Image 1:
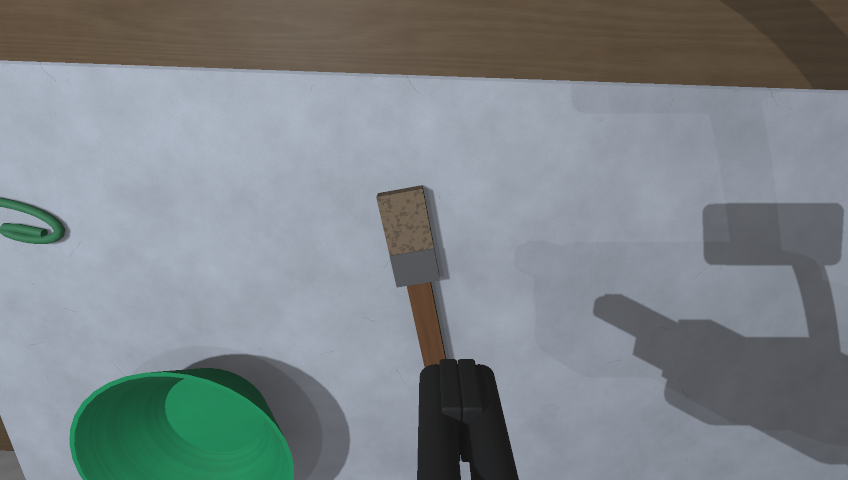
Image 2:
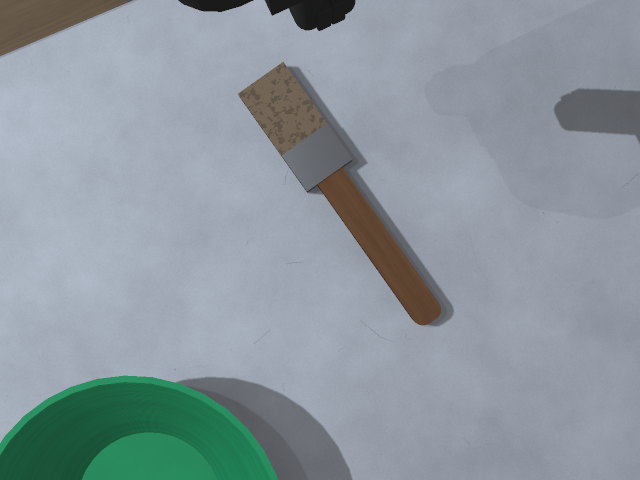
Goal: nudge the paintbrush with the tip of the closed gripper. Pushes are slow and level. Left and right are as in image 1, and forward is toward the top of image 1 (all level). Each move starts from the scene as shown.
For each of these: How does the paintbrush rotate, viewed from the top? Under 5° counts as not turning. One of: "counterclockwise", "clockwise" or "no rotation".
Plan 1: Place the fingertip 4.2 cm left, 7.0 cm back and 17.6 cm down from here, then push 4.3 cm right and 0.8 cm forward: counterclockwise
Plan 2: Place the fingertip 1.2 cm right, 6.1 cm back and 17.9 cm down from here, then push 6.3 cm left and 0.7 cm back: clockwise
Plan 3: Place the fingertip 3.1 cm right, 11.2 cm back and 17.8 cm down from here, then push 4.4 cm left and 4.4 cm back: clockwise
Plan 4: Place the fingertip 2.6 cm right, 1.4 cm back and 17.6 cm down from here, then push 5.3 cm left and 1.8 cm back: counterclockwise
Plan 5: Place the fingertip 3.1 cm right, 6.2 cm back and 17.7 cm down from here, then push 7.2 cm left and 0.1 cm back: clockwise
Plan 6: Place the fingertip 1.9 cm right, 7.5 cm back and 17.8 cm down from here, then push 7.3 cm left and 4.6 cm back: clockwise
